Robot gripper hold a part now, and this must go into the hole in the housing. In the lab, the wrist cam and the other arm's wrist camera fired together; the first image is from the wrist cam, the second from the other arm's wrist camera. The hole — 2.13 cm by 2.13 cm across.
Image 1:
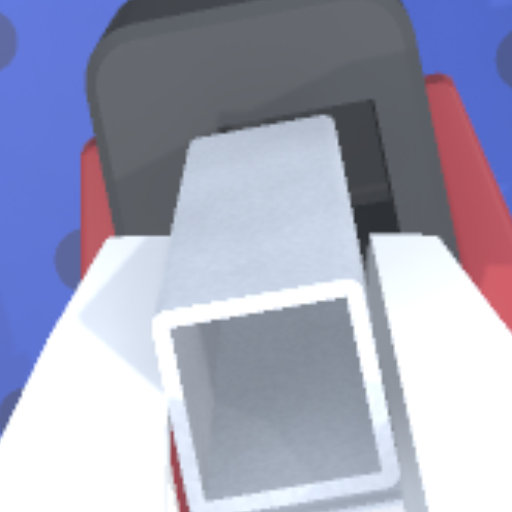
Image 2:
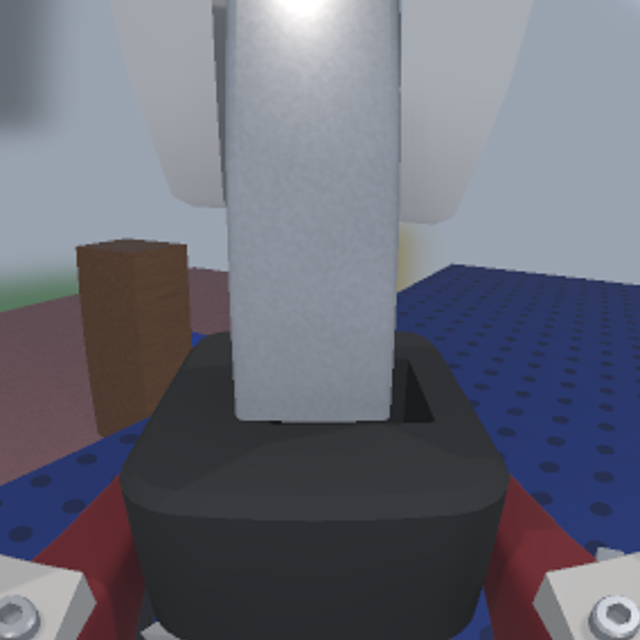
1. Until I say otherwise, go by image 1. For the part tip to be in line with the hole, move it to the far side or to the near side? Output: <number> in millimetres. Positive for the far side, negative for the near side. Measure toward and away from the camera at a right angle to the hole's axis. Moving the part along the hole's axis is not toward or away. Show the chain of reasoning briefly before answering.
Image 1: tip at (273, 198), hole at (310, 190)
Image 2: tip at (313, 387), hole at (348, 387)
Let g be the gap along the axis, d the offset away from image 1's camera, and s the offset to the right in image 1
s ≈ -5.0 mm
In image 1 it looks 0.8 mm out along the axis: 0.34 g + 0.94 d + 0.04 s = 0.8
In image 2 it looks -0.1 mm out along the axis: 0.9 g - 0.44 d - 0.03 s = -0.1
Solving: g = 0.2 mm, d = 1.0 mm
Final answer: -1.0

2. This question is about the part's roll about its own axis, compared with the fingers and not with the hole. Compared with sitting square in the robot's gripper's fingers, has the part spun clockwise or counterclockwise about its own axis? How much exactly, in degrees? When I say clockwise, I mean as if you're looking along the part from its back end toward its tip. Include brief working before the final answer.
Across its tip, its midline runs from (201, 212) to (347, 185)
Square in the fingers, that would run from (199, 197) to (348, 199)
So it's rolled about 11° counterclockwise
Final answer: 11° counterclockwise

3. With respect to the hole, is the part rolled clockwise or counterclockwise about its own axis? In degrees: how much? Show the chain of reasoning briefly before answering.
Across its tip, its midline runs from (201, 212) to (347, 185)
Matched to the hole, that would run from (201, 212) to (347, 185)
So it's rolled about 0°
Final answer: 0°

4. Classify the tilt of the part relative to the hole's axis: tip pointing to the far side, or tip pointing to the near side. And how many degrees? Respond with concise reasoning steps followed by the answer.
Tip at (273, 198)
50 mm back along its center line: (275, 385)
If it were straight, that would be at (274, 387)
The difference has a component of 2.0 px to the near side
At about 10.31 px/mm, that's 2.0 / 10.31 = 0.2 mm
Its back end leans asin(0.2 / 50) = 0° that way
Final answer: 0°

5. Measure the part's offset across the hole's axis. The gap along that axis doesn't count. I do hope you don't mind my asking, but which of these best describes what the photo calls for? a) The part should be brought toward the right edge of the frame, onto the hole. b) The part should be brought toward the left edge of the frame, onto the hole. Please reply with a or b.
a

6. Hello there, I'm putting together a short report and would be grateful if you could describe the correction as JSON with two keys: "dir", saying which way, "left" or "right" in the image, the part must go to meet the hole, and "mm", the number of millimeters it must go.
{"dir": "right", "mm": 5.0}
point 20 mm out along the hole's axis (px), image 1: (316, 249)
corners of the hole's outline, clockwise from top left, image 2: (279, 359), (408, 358), (435, 422), (268, 424)
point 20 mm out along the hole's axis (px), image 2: (351, 251)
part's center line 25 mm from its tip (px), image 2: (313, 212)
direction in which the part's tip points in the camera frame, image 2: [0.00, 0.97, 0.23]
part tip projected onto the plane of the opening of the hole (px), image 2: (313, 388)
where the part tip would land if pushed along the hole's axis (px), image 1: (273, 198)
